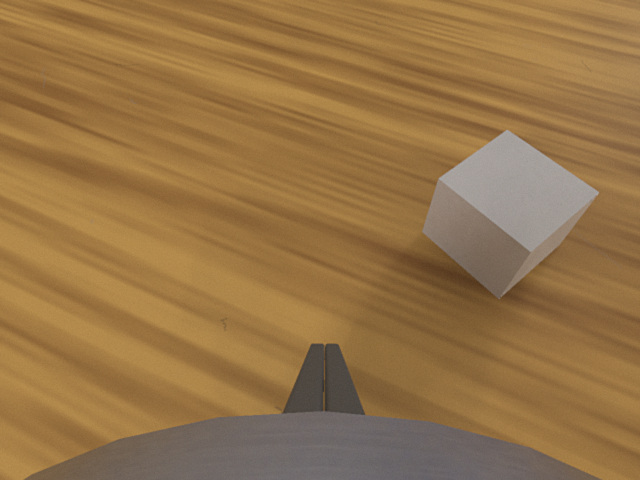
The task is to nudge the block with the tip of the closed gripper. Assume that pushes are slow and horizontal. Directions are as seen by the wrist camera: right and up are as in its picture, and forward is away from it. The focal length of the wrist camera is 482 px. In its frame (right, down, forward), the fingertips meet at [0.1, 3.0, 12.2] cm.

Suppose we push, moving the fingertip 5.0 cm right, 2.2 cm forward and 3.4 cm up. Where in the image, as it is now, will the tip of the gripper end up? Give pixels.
[489, 226]

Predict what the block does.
It slides along with almost no turn.
